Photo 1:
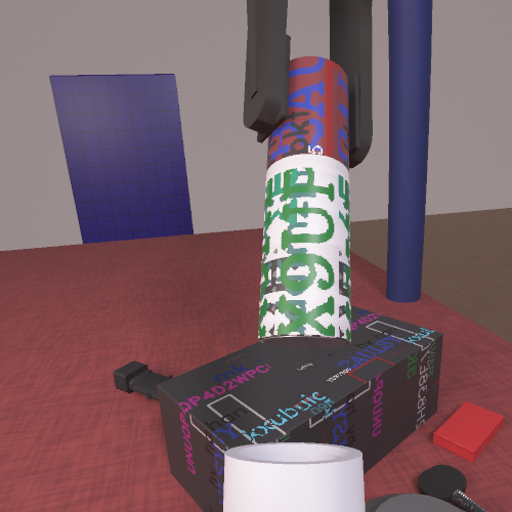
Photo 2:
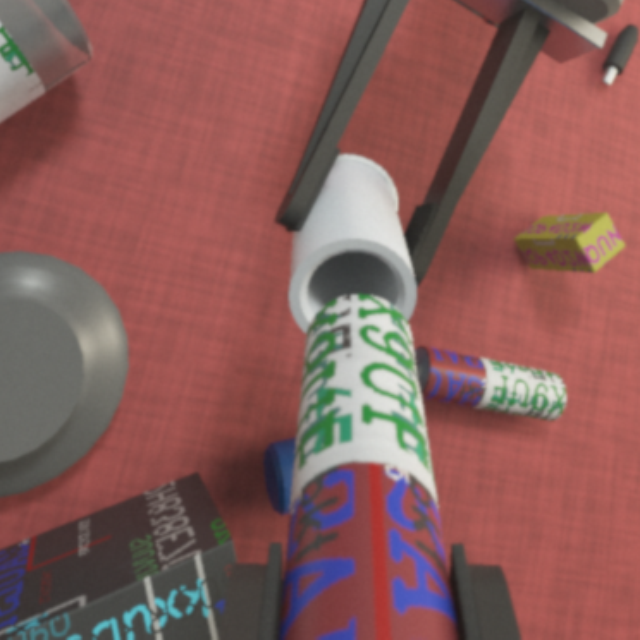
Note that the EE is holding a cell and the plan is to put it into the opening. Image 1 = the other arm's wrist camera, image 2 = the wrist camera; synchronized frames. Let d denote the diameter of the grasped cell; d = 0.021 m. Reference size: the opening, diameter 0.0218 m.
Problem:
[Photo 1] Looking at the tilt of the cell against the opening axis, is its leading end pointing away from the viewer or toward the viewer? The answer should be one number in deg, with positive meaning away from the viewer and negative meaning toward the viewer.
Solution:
-1

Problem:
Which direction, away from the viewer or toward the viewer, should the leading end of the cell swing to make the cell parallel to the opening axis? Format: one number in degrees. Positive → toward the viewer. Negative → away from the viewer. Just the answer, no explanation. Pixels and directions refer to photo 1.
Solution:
-1

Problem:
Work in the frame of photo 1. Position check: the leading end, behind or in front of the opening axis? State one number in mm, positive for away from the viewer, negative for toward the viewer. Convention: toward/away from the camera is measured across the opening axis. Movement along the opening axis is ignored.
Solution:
-4

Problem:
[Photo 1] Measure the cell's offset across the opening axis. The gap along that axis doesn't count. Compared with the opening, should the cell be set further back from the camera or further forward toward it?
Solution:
Further back

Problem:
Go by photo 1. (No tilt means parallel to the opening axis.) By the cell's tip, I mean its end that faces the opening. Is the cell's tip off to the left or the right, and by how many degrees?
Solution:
The left, 2°
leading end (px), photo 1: (304, 342)
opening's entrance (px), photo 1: (293, 451)
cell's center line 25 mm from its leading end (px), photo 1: (306, 239)
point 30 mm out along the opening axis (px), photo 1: (292, 316)
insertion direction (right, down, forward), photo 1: [0.00, 0.97, -0.25]
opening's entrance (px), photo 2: (353, 295)
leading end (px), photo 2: (358, 339)
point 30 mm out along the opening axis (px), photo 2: (361, 380)
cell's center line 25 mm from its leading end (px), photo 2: (361, 431)
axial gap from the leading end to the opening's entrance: 23 mm
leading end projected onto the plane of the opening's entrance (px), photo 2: (352, 278)
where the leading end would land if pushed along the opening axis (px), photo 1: (305, 454)
